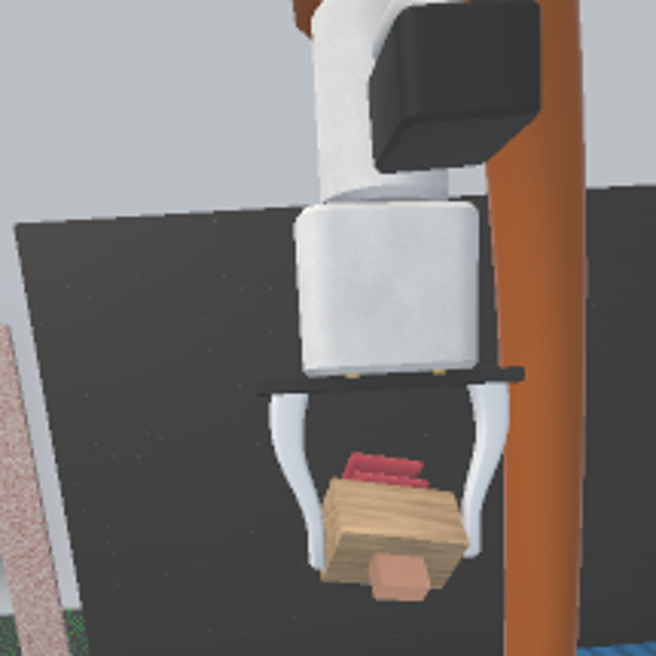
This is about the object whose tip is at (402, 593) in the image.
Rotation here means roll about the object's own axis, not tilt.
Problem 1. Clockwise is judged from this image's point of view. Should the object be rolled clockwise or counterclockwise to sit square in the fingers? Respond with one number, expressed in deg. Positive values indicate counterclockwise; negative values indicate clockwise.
14
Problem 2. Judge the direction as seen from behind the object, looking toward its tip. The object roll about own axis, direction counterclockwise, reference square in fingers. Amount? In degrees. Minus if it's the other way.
14
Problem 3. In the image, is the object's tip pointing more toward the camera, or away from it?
toward
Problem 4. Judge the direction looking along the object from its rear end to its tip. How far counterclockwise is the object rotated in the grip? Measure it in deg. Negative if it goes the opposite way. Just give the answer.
14
